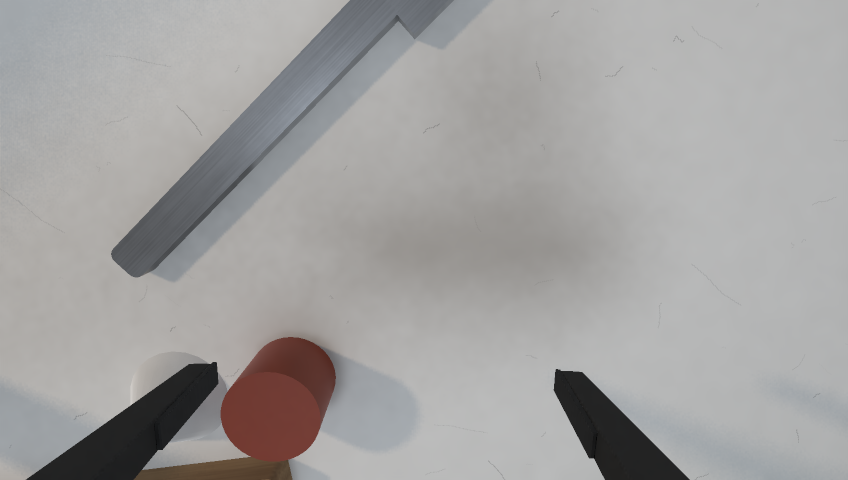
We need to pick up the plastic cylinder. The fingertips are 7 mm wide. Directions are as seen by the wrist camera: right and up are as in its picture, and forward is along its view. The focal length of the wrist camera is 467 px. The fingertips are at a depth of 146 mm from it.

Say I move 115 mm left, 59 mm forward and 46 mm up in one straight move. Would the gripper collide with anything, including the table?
No

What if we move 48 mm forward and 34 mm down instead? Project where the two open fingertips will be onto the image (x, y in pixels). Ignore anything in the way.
(269, 422) and (522, 427)

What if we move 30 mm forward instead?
(253, 349) and (531, 355)

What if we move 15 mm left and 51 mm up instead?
(168, 207) and (504, 215)

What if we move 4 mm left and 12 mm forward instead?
(220, 362) and (531, 368)

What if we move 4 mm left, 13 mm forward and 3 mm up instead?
(223, 353) and (531, 359)

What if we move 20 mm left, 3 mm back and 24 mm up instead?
(149, 298) and (493, 305)

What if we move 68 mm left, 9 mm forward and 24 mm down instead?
(23, 436) and (340, 442)
